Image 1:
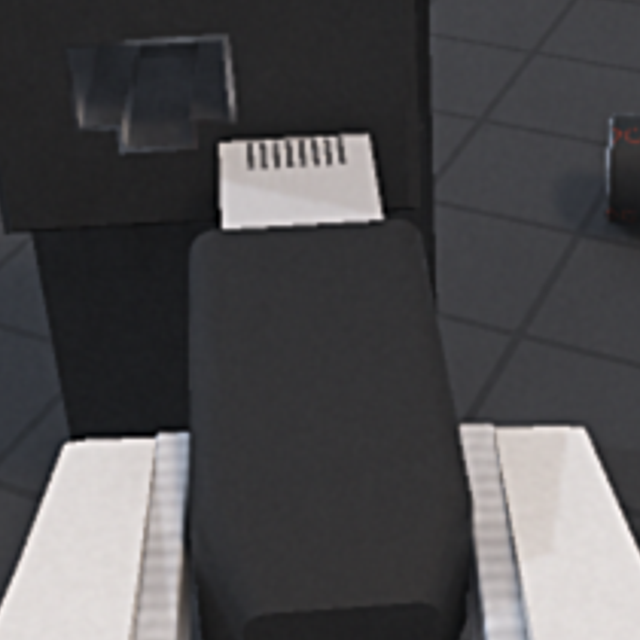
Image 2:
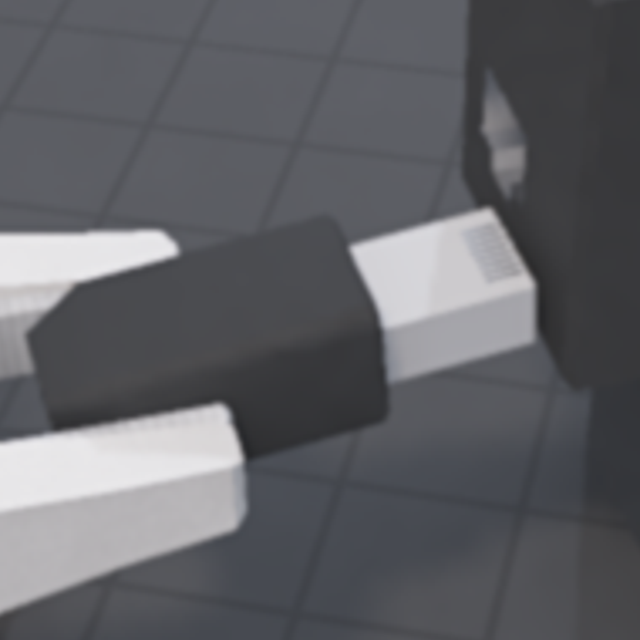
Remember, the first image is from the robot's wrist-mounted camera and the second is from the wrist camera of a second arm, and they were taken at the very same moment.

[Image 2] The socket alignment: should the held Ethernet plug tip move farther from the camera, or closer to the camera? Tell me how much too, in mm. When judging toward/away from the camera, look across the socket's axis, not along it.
Farther, 4.1 mm
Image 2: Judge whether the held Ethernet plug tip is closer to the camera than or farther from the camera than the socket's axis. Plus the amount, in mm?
Closer, 4.1 mm
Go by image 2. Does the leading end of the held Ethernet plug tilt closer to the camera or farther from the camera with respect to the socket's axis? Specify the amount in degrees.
0°
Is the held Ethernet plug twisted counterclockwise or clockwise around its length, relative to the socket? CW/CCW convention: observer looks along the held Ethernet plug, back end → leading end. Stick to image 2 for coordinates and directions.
Clockwise
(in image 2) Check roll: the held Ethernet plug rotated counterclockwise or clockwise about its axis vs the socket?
Clockwise
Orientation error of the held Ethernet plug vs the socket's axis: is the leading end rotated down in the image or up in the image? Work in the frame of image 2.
Up
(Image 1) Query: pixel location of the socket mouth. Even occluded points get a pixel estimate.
(150, 83)
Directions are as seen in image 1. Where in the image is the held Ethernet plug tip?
(295, 170)
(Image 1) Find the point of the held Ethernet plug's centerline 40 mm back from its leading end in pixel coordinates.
(335, 584)
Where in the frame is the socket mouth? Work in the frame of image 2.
(504, 135)
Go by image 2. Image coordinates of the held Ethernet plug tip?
(514, 274)
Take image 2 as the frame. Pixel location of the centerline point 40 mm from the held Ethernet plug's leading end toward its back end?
(100, 389)
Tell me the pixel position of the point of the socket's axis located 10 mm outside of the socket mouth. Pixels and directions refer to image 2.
(401, 151)
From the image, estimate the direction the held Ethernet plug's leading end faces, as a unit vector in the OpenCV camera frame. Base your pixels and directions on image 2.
[0.95, -0.29, 0.11]
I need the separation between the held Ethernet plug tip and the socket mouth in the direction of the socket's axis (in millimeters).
2.0 mm
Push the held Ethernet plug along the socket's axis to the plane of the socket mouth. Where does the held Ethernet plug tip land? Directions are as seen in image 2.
(534, 270)
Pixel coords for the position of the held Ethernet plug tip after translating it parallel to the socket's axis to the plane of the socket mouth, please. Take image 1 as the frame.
(295, 157)
